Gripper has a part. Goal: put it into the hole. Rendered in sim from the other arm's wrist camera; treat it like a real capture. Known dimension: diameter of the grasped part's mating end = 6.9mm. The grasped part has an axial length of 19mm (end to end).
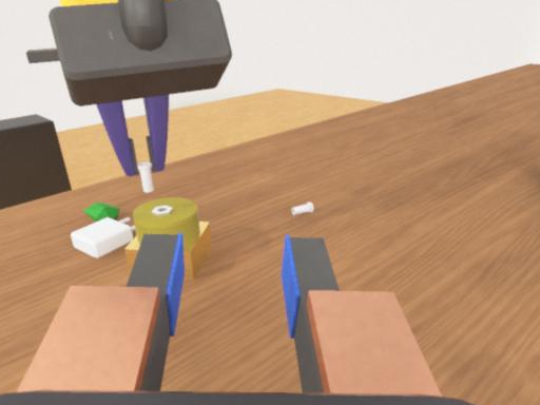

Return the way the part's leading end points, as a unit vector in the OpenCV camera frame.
[0.05, 0.87, 0.50]
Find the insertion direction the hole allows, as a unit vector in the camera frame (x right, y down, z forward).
[0.05, 0.87, 0.50]
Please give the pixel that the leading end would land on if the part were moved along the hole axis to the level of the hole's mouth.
[152, 211]
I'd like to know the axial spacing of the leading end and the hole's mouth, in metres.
0.016
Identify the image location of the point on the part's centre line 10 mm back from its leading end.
[146, 177]
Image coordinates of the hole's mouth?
[162, 209]
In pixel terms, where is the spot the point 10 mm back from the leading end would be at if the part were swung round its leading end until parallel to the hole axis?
[146, 177]
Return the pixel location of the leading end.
[148, 190]
